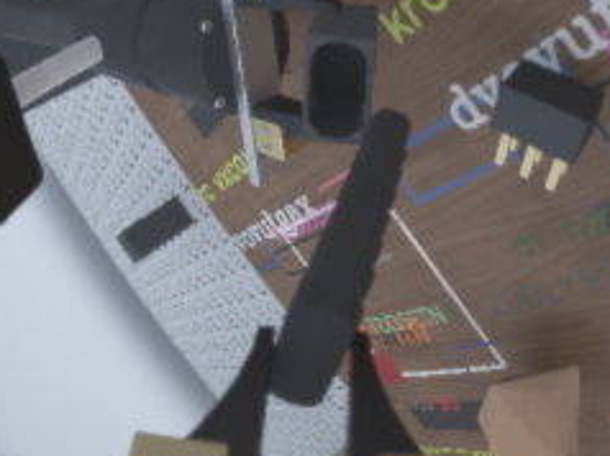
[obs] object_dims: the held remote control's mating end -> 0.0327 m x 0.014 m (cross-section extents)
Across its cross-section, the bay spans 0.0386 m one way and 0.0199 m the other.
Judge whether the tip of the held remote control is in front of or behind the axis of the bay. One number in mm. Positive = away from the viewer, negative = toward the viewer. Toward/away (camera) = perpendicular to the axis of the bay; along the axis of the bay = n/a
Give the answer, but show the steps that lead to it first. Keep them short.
Tip at (381, 151), bay at (337, 93)
Gap along the axis ≈ 13.9 mm
Pushed straight in, it lands at (383, 129)
Its miss has a component of 29.7 px away from the viewer
Scale that way ≈ 2.41 px/mm
Offset = 29.7 / 2.41 = 12.3 mm
Answer: 12.3
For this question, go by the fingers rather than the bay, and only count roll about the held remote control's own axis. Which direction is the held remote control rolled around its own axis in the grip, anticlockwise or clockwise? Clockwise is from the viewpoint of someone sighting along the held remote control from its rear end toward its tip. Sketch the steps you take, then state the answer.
Across its tip, its midline runs from (362, 144) to (401, 157)
Square in the fingers, that would run from (362, 148) to (402, 154)
So it's rolled about 11° clockwise
Answer: clockwise
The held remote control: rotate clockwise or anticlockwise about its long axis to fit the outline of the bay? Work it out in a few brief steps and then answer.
Across its tip, its midline runs from (362, 144) to (401, 157)
Matched to the bay, that would run from (362, 147) to (402, 154)
So it's rolled about 10° clockwise
Answer: anticlockwise
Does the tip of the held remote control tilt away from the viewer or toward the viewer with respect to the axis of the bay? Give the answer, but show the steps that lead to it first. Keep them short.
If it were straight, the held remote control would be seen about 34° from end-on
It's seen about 28° from end-on
Its rear end leans 34 - 28 = 6° toward the viewer, so its tip points away from the viewer
Answer: away
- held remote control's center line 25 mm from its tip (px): (369, 187)
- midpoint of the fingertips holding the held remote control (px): (313, 333)
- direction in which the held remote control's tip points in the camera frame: [0.32, -0.35, 0.88]
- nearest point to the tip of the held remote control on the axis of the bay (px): (332, 112)
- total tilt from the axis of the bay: 9°
